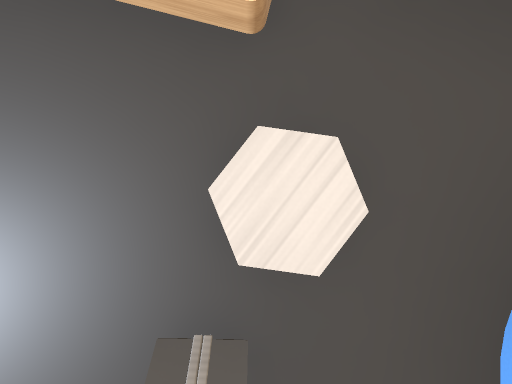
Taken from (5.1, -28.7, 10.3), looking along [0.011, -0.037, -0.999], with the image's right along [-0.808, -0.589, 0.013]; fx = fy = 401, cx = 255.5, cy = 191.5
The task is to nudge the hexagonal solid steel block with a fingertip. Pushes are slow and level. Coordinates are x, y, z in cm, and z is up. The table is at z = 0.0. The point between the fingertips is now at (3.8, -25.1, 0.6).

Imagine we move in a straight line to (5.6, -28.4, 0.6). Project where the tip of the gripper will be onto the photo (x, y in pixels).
(226, 203)

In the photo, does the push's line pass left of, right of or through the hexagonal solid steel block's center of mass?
Left of it

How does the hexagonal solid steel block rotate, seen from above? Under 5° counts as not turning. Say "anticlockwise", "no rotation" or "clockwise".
clockwise

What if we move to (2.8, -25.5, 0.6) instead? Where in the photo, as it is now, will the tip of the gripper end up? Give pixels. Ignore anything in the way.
(248, 371)
